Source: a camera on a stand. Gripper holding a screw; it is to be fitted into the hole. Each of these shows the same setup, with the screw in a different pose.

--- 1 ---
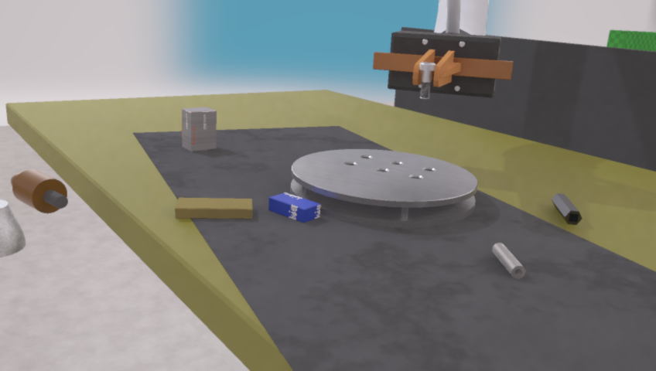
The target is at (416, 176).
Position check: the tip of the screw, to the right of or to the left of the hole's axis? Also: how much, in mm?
0.0 mm
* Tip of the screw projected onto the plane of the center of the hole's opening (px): (416, 176)
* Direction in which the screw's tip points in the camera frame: [-0.04, 0.95, 0.30]

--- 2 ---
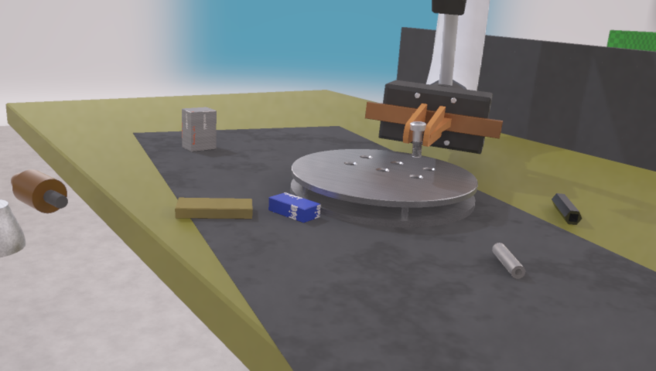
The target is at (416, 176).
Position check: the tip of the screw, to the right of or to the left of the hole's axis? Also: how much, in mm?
Left, 1.4 mm
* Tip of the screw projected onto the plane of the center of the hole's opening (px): (414, 179)
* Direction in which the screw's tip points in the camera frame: [0.00, 0.95, 0.31]

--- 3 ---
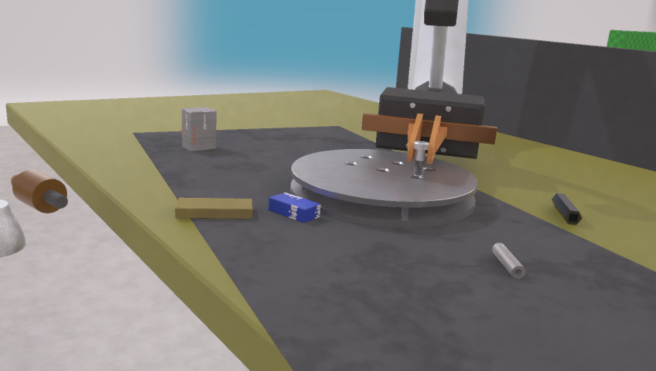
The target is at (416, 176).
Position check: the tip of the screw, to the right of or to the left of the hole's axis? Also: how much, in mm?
Right, 1.6 mm
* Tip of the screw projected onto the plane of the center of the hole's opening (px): (417, 177)
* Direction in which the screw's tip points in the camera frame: [-0.07, 0.97, 0.23]

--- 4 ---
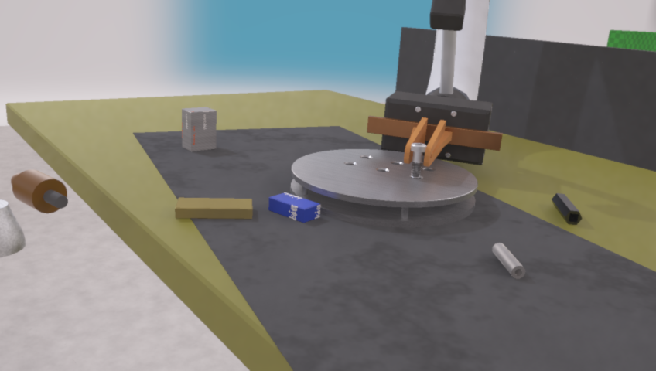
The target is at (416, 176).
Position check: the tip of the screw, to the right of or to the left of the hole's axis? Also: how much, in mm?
Left, 0.3 mm
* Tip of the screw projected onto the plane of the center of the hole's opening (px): (415, 177)
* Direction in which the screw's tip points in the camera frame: [-0.05, 0.96, 0.28]

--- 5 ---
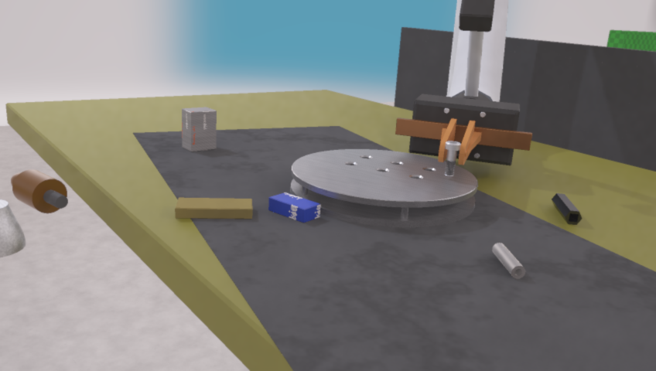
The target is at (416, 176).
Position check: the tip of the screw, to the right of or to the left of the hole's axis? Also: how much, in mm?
Right, 26.7 mm
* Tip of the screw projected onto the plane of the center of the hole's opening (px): (448, 178)
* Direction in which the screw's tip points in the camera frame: [-0.07, 0.96, 0.28]

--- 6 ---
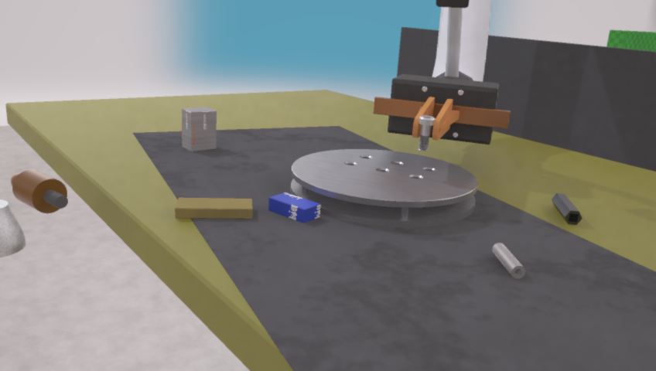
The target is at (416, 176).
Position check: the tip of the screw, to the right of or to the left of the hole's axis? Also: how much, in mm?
Right, 3.2 mm
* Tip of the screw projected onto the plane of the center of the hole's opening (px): (419, 176)
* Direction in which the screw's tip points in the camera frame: [-0.08, 0.93, 0.35]
